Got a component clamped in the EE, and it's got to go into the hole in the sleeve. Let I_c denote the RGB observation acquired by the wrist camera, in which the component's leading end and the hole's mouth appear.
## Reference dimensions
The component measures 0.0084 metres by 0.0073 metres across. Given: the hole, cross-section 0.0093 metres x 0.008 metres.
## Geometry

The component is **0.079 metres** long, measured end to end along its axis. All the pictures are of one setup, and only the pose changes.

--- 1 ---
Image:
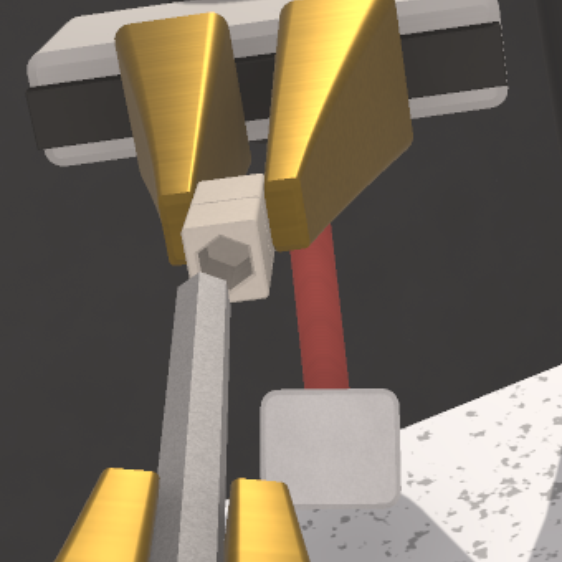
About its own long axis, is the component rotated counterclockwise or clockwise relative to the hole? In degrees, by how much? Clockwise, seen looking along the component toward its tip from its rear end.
Clockwise, 1 degree
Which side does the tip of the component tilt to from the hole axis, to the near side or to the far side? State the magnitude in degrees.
Near side, 4 degrees
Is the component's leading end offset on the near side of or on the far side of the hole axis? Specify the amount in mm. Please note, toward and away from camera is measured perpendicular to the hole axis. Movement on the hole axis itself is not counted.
Far side, 1 mm
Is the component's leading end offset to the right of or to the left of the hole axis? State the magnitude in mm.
Left, 2 mm
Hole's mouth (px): (225, 264)

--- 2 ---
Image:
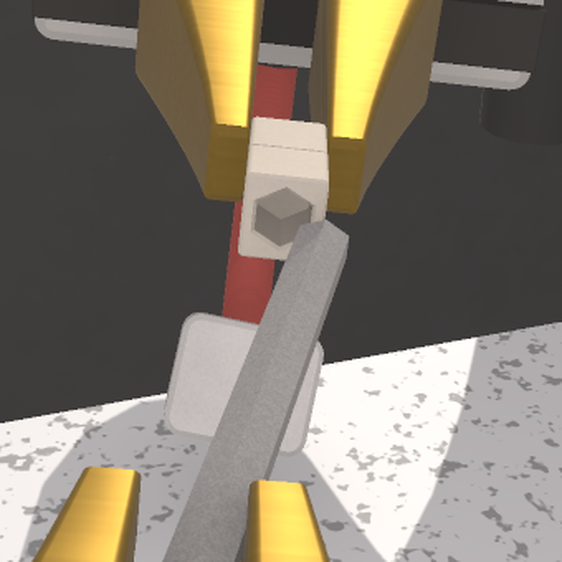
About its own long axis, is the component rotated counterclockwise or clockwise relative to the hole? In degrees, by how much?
0 degrees
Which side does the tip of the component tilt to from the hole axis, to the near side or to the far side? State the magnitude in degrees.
Near side, 13 degrees
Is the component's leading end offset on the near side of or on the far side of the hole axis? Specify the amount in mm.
Far side, 2 mm
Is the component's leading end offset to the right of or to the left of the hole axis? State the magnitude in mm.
Right, 6 mm
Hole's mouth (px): (283, 219)

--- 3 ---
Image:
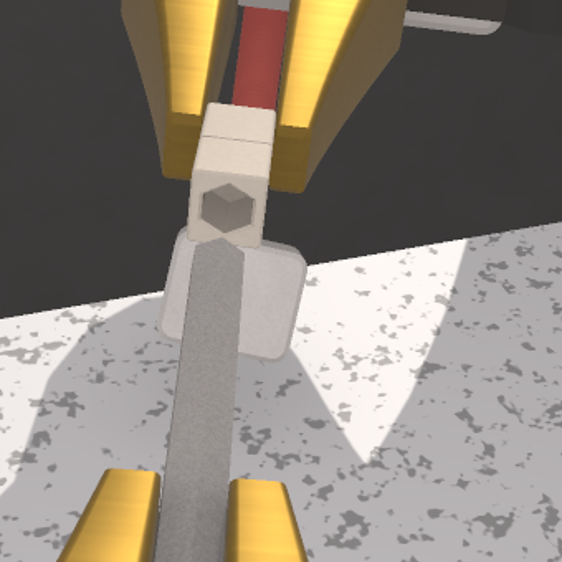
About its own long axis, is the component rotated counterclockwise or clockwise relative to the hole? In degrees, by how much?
Clockwise, 5 degrees
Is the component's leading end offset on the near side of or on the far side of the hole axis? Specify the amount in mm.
Near side, 1 mm
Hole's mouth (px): (226, 210)

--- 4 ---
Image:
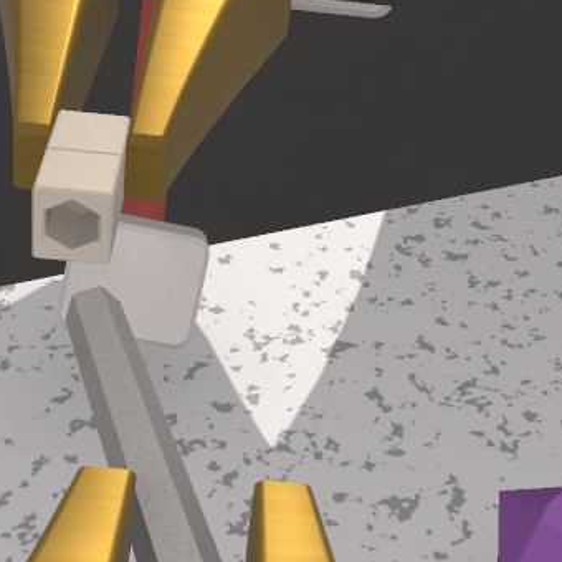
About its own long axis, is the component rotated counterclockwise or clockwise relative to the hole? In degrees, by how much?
Clockwise, 14 degrees
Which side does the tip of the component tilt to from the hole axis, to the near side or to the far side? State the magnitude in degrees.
Far side, 16 degrees
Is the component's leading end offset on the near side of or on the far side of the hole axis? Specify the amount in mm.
Far side, 5 mm
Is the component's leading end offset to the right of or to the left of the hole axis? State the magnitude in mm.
Right, 6 mm
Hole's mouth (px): (71, 227)

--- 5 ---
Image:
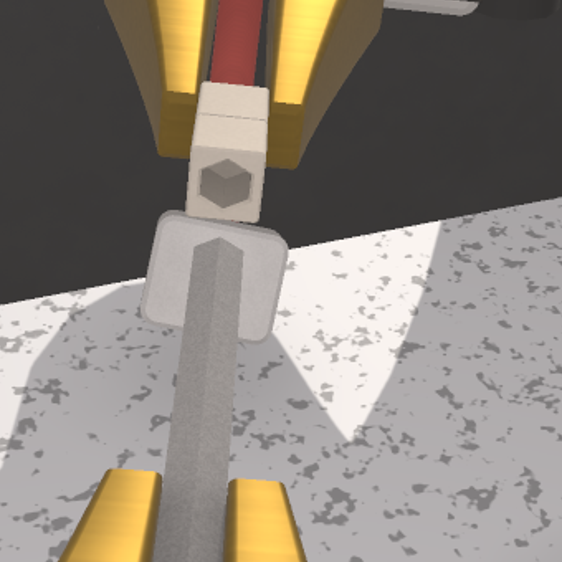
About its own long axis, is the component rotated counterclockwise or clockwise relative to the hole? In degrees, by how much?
0 degrees
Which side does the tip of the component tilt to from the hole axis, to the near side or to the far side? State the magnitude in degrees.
0 degrees
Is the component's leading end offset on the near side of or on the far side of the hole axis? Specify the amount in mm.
0 mm
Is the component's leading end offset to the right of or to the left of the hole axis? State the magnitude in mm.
0 mm
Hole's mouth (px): (225, 186)

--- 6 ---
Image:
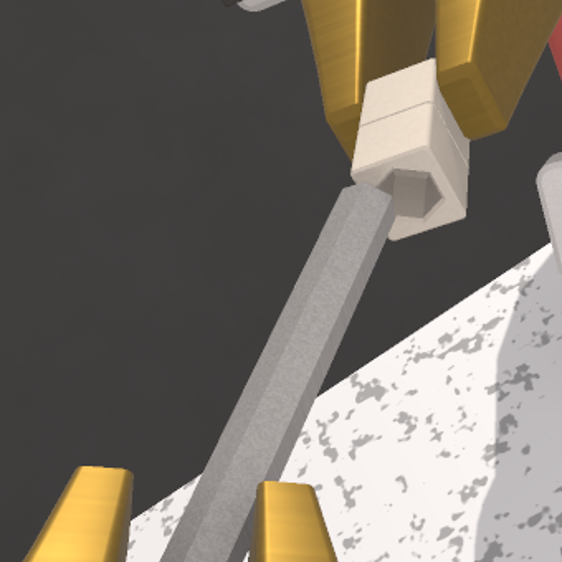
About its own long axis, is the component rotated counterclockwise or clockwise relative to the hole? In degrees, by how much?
Clockwise, 21 degrees
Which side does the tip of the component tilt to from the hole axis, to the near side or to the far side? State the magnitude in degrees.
Near side, 12 degrees
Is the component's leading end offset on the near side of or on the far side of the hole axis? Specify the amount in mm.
Far side, 1 mm
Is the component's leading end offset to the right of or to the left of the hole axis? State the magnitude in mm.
Left, 5 mm
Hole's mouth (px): (408, 196)

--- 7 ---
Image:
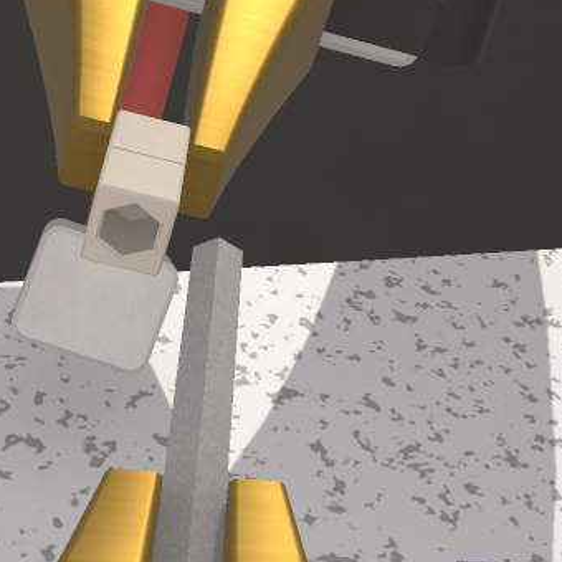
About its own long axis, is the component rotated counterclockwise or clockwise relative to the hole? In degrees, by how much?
Counterclockwise, 10 degrees
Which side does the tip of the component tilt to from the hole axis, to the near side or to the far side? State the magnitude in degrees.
0 degrees
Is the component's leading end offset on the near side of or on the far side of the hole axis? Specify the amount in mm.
Far side, 2 mm
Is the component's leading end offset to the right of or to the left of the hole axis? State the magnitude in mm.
Right, 13 mm
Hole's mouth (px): (128, 232)

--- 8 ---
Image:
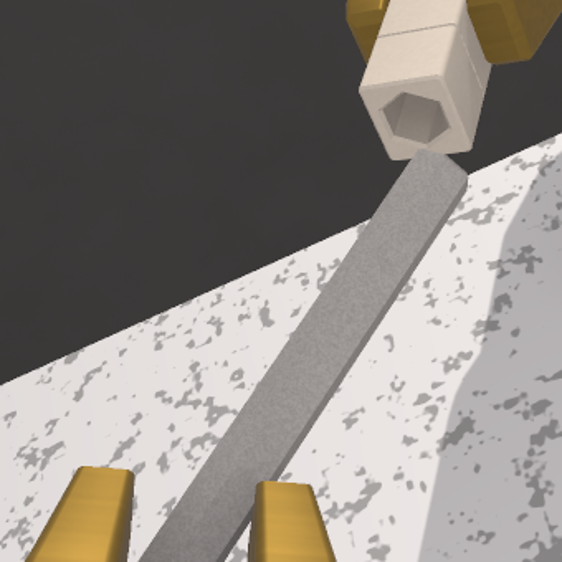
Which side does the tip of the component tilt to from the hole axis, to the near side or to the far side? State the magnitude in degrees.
Near side, 23 degrees
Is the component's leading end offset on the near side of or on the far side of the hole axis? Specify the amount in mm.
Near side, 3 mm
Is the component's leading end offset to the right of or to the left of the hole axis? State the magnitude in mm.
Right, 5 mm
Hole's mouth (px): (415, 121)
